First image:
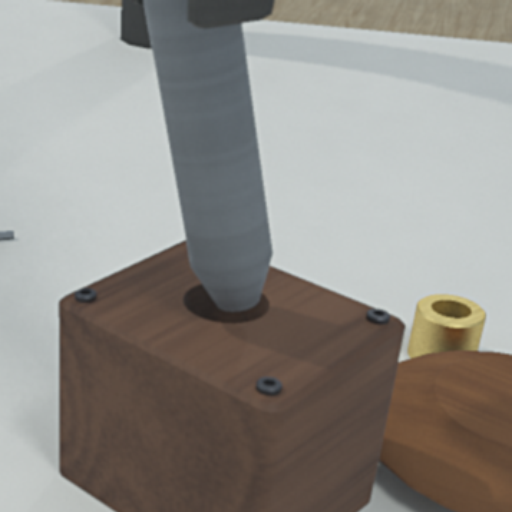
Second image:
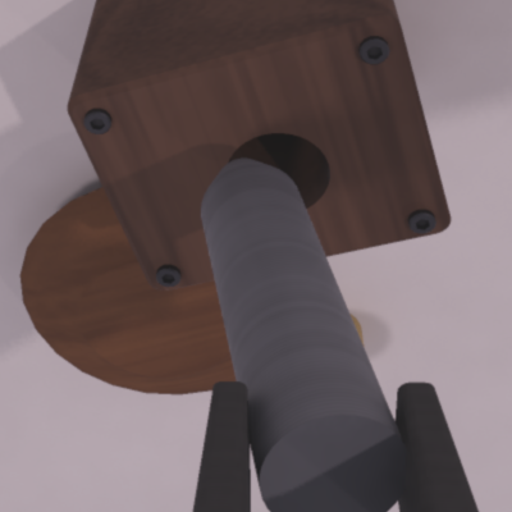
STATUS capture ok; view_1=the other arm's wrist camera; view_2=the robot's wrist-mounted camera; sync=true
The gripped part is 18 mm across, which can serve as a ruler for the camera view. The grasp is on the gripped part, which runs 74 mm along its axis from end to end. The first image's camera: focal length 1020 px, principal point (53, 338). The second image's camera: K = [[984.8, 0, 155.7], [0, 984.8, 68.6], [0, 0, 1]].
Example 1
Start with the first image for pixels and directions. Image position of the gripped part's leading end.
(238, 301)

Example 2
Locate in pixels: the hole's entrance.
(226, 301)

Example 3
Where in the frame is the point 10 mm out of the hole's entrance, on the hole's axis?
(229, 263)

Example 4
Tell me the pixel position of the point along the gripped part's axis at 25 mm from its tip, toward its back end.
(221, 197)

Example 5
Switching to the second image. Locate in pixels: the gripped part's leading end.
(242, 180)

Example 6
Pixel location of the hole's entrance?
(277, 175)

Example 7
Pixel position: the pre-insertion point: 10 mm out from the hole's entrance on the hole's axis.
(279, 209)

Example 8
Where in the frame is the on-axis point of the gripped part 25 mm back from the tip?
(264, 252)

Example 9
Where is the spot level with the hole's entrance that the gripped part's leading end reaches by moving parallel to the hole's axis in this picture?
(242, 167)

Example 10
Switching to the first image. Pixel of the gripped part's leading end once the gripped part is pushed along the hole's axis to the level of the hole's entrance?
(236, 316)

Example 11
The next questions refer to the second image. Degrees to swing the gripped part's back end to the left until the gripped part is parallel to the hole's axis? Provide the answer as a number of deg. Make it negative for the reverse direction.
9

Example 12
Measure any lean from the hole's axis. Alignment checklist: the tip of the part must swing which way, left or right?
right

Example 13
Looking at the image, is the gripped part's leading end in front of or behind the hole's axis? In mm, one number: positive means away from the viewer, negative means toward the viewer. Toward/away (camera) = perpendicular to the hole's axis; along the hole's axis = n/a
-2.0

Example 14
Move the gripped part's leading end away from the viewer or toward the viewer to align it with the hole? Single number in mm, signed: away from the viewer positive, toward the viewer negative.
2.0

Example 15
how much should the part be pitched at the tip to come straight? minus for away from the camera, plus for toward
+9°

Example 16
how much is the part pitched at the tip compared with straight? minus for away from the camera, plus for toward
-9°
